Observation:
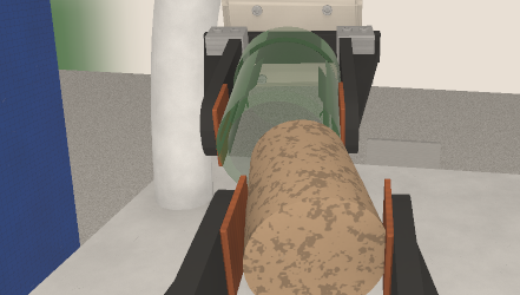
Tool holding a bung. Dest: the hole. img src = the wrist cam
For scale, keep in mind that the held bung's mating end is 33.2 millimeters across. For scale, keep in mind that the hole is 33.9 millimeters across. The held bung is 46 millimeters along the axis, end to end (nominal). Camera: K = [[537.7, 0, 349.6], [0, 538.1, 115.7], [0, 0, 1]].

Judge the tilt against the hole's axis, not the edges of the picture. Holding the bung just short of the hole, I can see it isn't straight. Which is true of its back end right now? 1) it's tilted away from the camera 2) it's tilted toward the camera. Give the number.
2
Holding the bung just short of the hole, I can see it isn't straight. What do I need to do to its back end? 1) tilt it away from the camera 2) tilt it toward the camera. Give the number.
1
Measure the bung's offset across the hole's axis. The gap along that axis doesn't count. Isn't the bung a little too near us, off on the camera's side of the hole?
Yes
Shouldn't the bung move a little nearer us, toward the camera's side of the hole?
No
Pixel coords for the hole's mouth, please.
(279, 147)
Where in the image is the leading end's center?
(299, 163)
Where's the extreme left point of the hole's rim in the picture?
(227, 142)
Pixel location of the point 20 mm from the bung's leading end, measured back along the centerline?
(306, 198)
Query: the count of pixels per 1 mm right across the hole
3.0
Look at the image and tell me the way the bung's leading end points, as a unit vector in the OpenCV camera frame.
[-0.18, -0.42, 0.89]
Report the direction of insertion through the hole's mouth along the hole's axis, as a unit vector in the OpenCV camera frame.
[-0.05, -0.45, 0.89]
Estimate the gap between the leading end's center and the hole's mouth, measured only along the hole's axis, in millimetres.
11.6 mm
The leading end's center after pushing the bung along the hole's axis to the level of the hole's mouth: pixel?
(300, 144)
